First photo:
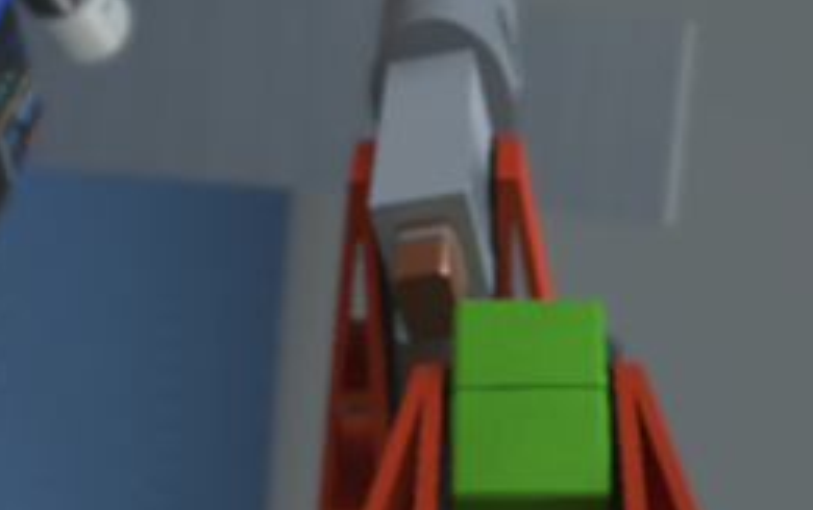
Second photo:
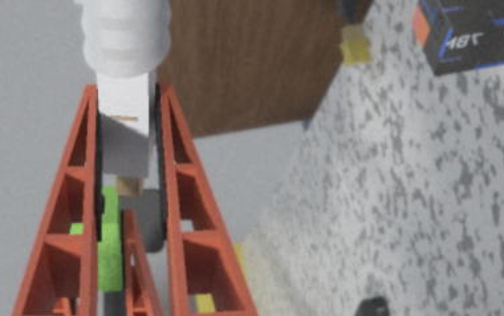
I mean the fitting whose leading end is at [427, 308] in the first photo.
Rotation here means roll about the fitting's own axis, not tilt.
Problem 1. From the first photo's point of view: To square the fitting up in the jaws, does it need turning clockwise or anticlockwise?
Clockwise
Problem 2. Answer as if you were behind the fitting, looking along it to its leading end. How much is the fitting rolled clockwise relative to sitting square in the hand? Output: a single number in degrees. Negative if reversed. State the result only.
+9
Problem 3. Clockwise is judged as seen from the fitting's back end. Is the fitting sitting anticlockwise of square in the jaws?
No
